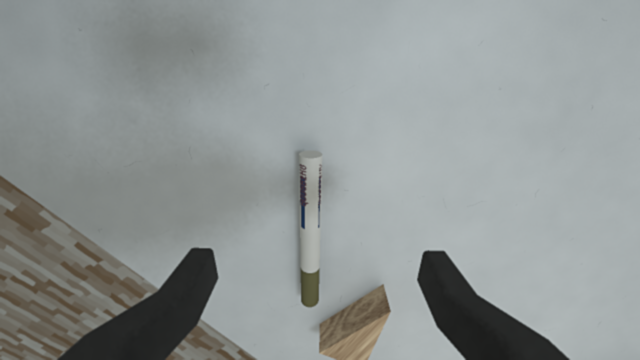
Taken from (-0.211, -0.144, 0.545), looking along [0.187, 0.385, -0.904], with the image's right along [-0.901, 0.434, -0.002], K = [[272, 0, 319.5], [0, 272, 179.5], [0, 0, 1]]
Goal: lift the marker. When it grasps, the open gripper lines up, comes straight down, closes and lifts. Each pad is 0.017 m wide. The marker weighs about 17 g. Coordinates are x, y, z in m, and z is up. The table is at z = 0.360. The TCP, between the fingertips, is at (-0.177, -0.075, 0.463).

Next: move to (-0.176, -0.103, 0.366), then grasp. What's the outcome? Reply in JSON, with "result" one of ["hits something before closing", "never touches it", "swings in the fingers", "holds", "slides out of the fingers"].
{"result": "never touches it"}

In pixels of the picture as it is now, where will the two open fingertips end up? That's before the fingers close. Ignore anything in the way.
(240, 136) and (358, 137)
